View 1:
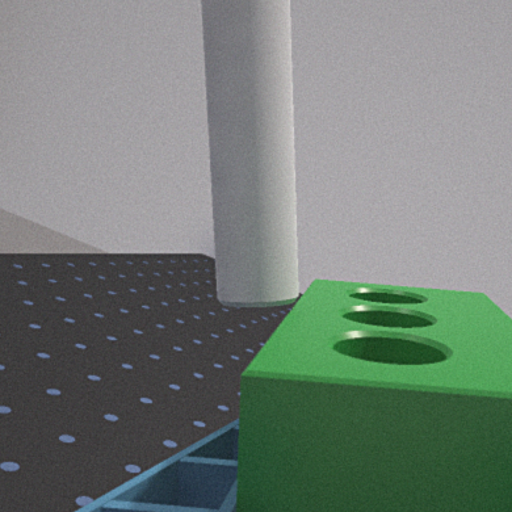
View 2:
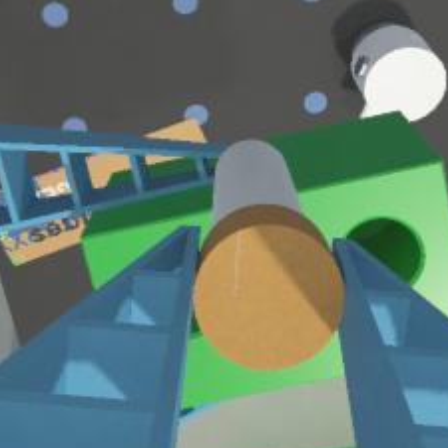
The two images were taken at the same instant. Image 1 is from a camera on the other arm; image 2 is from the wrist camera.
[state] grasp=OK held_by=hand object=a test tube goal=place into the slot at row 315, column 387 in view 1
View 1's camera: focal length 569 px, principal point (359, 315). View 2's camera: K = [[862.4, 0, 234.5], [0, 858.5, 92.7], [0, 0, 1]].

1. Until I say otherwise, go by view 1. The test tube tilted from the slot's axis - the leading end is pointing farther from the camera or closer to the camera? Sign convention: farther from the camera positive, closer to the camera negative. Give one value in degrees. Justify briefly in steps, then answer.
Leading end at (258, 301)
30 mm back along its center line: (251, 131)
If it were straight, that would be at (265, 130)
The difference has a component of 1.2 px farther from the camera
At about 0.93 px/mm, that's 1.2 / 0.93 = 1.3 mm
Its rear end leans asin(1.3 / 30) = 2° that way, so its leading end points closer to the camera
Final answer: -2
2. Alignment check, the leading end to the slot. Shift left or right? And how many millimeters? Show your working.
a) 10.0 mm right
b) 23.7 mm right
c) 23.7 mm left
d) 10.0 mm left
Leading end at (258, 301), slot at (387, 315)
Gap along the axis ≈ 0.8 mm
Pushed straight in, it lands at (258, 305)
Its miss has a component of 129.5 px left
Scale that way ≈ 5.46 px/mm
Offset = 129.5 / 5.46 = 23.7 mm
Final answer: b
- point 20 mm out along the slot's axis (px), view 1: (397, 205)
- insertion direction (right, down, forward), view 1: [-0.08, 0.97, 0.21]
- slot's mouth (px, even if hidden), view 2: (280, 279)
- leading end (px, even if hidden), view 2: (251, 174)
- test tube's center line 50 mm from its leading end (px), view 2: (260, 241)
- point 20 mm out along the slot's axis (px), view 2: (284, 322)
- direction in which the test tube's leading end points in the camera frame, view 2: [-0.01, -0.10, 1.00]
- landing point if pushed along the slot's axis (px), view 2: (251, 173)
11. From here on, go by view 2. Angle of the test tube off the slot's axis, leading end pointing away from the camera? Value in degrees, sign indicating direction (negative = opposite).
5
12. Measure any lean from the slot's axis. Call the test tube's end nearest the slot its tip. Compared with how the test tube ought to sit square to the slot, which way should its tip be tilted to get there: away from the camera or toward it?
Toward it
